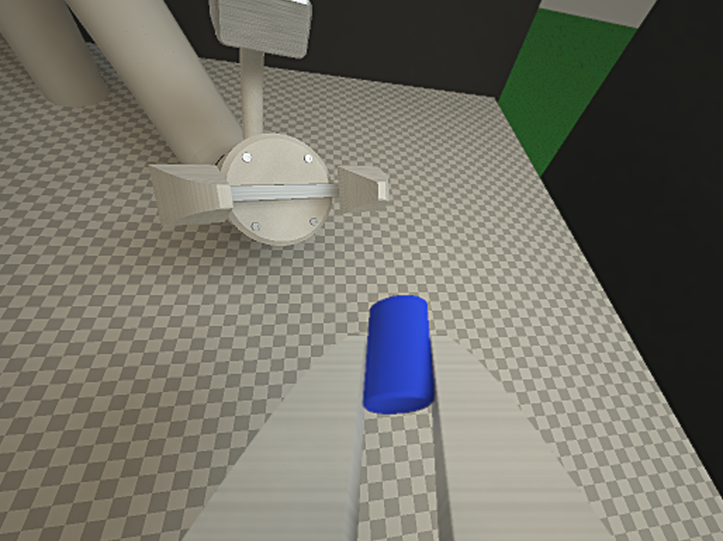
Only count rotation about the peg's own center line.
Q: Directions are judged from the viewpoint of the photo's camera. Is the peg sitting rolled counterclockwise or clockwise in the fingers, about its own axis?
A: counterclockwise

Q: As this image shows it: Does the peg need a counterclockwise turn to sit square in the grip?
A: no
